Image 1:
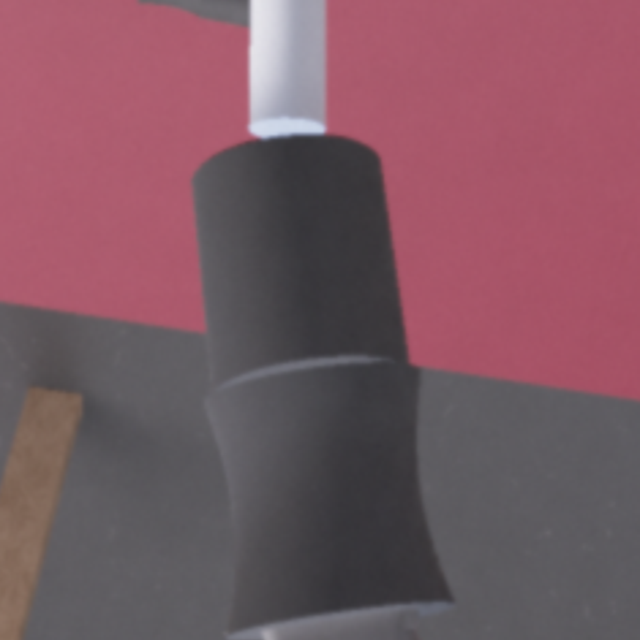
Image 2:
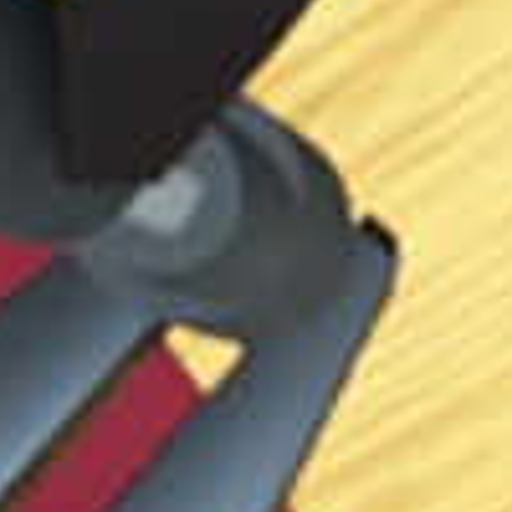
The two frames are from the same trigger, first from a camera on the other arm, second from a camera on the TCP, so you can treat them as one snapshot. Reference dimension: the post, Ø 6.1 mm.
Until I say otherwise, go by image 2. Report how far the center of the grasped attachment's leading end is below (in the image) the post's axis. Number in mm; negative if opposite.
0.0
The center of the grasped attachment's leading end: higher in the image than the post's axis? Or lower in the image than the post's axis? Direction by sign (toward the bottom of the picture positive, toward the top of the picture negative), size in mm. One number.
0.0
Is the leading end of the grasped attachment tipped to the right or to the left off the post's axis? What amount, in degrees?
Right, 11 degrees
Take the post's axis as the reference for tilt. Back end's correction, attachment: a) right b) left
a
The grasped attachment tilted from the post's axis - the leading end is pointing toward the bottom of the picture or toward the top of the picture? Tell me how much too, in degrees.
Up, 1 degree
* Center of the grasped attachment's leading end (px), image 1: (286, 171)
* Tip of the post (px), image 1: (287, 129)
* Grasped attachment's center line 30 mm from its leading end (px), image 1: (331, 541)
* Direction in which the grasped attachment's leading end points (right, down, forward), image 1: [-0.13, -0.93, 0.34]
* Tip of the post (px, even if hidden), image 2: (247, 238)
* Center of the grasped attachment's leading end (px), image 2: (245, 232)
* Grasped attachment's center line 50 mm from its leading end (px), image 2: (39, 124)
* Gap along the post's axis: 3.5 mm
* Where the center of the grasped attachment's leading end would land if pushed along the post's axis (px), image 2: (247, 239)
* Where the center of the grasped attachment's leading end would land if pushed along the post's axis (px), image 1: (287, 129)
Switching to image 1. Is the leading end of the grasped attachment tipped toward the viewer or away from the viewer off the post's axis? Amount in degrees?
Away, 8 degrees
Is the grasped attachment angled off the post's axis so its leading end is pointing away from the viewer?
Yes
